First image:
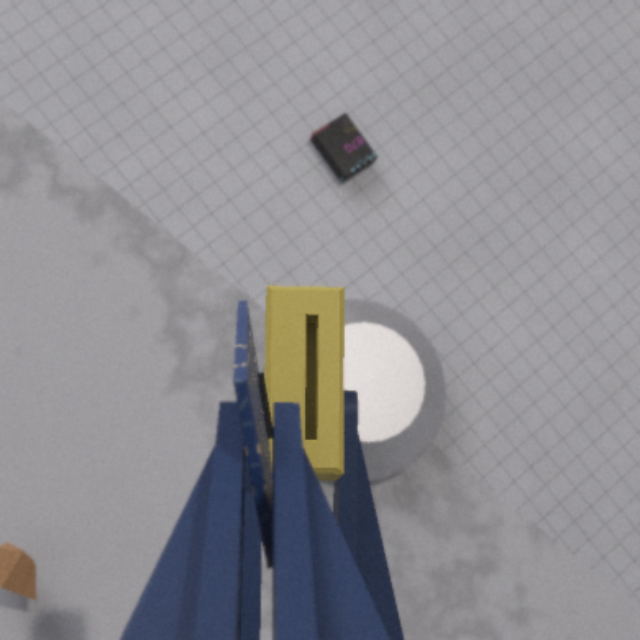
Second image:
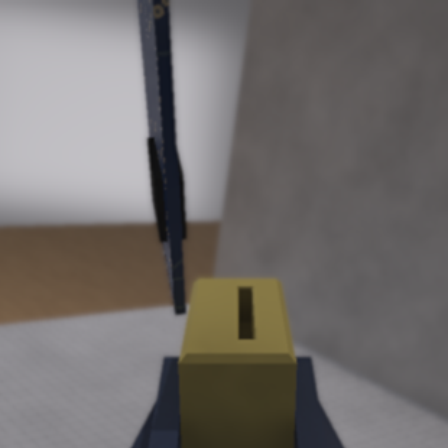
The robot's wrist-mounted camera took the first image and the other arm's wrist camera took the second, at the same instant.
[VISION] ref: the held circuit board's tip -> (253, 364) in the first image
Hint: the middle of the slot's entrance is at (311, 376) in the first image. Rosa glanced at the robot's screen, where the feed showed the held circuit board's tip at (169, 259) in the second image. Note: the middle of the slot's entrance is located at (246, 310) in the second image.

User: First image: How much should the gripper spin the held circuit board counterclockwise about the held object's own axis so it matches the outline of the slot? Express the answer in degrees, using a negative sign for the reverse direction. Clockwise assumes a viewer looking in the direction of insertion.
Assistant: -11
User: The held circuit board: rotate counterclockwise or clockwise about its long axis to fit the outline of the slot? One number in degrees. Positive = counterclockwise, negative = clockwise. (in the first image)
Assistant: -11
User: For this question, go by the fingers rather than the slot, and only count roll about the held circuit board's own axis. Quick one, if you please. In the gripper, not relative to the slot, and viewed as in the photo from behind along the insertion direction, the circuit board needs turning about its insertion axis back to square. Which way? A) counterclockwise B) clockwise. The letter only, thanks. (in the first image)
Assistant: B
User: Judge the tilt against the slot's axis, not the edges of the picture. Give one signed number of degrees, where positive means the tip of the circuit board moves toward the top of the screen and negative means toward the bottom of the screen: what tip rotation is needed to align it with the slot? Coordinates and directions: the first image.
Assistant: -26
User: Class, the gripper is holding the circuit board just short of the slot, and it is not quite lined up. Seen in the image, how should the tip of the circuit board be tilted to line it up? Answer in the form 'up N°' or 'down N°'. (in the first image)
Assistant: down 26°
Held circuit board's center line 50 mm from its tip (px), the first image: (256, 450)
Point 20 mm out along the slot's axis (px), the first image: (319, 351)
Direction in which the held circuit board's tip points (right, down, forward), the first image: [-0.01, -0.32, 0.95]
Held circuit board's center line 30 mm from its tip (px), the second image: (155, 57)
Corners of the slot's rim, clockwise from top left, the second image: (238, 286), (252, 286), (255, 339), (238, 339)
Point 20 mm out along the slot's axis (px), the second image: (246, 172)
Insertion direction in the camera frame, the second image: [0.00, 0.91, 0.43]
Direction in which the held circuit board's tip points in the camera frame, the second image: [-0.01, 0.63, 0.77]
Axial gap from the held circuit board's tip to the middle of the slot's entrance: 8 mm
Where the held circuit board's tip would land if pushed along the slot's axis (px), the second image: (171, 309)
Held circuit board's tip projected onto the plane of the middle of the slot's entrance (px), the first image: (253, 373)
